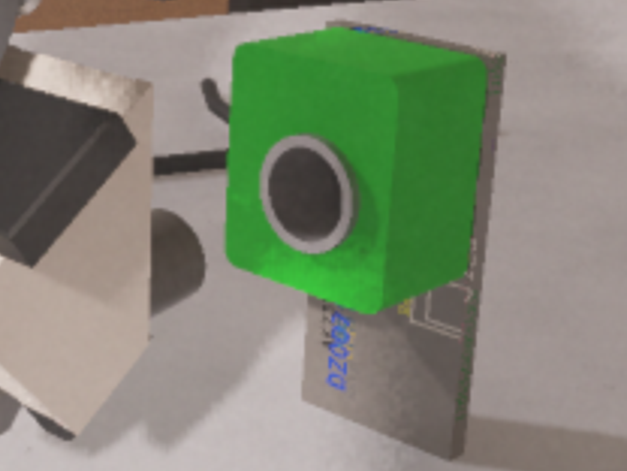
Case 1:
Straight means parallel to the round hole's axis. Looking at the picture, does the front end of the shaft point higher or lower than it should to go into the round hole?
higher

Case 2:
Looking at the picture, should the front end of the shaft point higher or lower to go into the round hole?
lower

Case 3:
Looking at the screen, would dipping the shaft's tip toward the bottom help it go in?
Yes

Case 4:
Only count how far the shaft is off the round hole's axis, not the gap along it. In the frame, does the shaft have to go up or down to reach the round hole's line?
It has to go up in the frame.

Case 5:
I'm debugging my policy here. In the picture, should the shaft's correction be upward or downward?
Upward

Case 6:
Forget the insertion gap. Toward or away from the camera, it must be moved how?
Toward the camera

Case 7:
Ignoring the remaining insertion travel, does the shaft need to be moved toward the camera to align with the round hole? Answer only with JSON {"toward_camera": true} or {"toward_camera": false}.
{"toward_camera": true}

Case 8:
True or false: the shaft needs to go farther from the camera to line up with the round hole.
False
